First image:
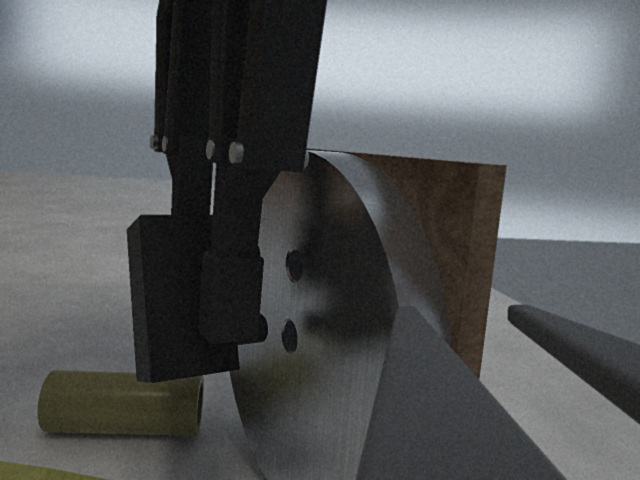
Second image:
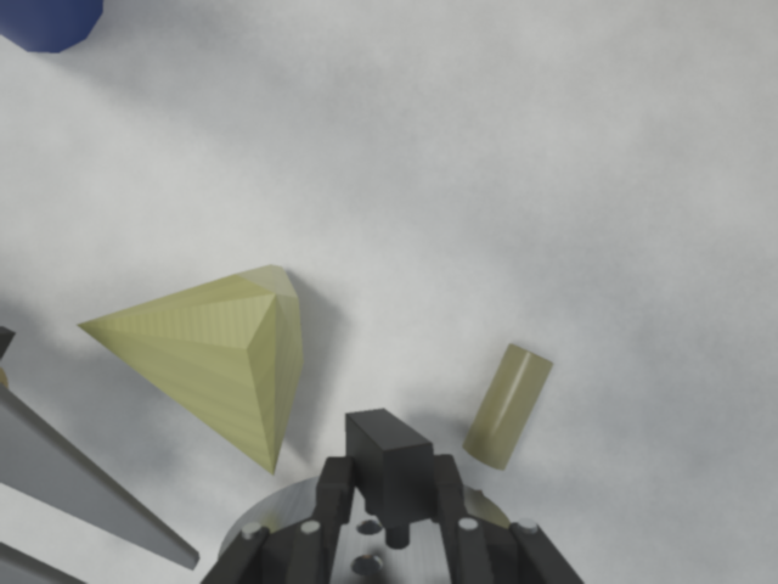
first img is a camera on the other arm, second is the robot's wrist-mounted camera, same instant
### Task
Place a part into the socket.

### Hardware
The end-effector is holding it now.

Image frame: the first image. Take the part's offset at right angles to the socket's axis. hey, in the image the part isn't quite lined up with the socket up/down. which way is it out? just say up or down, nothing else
up
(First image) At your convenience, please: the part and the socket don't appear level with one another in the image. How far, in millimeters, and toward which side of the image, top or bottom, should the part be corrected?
Toward the bottom, 3.8 mm
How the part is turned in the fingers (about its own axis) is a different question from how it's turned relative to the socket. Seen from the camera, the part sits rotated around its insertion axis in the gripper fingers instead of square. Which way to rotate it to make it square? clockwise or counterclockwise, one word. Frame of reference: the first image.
clockwise
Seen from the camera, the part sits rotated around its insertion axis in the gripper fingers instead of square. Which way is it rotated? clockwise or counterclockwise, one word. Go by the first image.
counterclockwise
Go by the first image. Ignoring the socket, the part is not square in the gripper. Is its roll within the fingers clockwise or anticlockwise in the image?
Anticlockwise
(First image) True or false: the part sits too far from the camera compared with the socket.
True
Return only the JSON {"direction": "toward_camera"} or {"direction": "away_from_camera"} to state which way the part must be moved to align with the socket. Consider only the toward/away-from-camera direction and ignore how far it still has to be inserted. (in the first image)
{"direction": "toward_camera"}
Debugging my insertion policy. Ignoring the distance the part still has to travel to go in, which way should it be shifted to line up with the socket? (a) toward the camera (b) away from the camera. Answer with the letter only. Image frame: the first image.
a
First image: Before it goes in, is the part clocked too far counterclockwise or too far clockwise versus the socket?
counterclockwise
